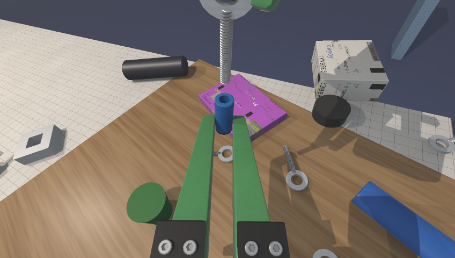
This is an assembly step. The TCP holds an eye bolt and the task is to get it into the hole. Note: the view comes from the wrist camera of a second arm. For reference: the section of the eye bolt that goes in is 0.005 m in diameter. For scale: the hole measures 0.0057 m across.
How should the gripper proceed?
It's lined up and straight, so guide it straight in.

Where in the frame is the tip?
[225, 81]

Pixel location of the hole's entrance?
[224, 99]

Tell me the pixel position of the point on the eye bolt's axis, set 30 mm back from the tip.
[226, 13]

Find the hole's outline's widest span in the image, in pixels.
11 px

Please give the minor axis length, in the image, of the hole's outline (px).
8 px

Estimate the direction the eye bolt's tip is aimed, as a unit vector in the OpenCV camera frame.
[-0.03, 0.59, 0.80]

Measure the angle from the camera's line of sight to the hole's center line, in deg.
45°

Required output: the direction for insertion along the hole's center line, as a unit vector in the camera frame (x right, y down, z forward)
[-0.03, 0.59, 0.80]

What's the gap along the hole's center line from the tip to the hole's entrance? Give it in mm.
11.6 mm

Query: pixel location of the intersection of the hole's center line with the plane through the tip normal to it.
[224, 81]

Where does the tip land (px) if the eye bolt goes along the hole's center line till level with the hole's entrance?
[224, 99]

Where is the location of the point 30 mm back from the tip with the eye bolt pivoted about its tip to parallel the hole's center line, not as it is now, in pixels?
[226, 13]
